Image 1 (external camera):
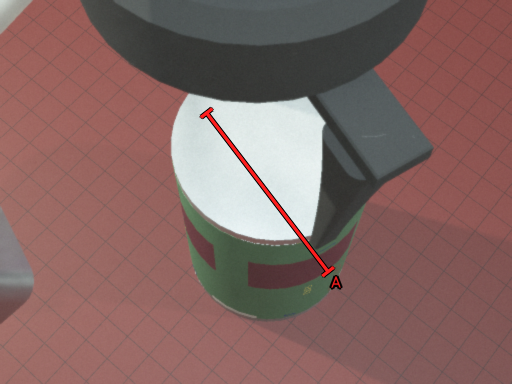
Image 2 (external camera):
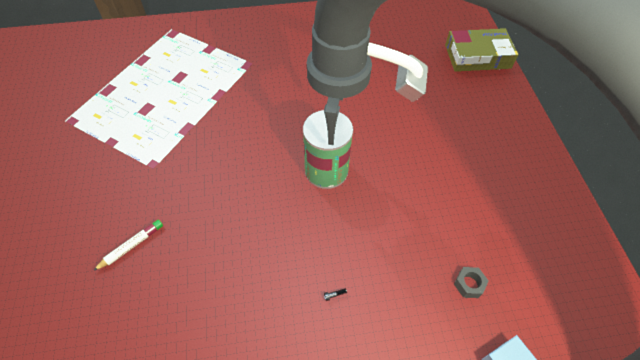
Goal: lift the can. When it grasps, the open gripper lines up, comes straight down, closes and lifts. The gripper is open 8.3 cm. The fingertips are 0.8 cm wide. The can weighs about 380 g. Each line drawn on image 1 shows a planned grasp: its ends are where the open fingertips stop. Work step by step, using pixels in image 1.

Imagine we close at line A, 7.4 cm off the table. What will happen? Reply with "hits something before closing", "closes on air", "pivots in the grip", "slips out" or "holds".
Open fingertips: (206, 113) and (328, 271)
Way in: clear.
The fingers overlap it by 3.6 cm from their tips.
Width at the pads: 7.3 cm
Once gripped, the pads press on it head-on.
Weight: about 380 g
Center of mass: (270, 202), 0.4 cm horizontally from the middle of where it's gripped
The pads can hold that.
Answer: holds
